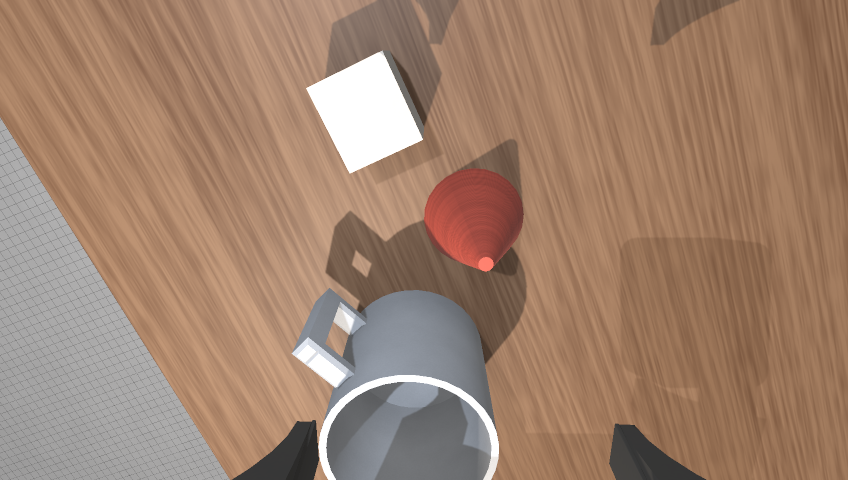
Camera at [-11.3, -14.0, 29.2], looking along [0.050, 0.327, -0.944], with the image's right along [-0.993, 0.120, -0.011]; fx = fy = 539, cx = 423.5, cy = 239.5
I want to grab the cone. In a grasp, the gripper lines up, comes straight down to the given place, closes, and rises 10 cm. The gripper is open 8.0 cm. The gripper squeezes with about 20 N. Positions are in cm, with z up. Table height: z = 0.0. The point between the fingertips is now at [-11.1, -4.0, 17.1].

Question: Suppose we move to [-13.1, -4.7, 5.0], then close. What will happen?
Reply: It's held firmly, and lifts cleanly.

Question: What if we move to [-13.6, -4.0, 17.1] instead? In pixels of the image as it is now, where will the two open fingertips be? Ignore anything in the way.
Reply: [407, 432] and [704, 435]

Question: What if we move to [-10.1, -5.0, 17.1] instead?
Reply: [274, 413] and [573, 416]

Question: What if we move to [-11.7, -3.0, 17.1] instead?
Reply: [347, 465] and [635, 468]
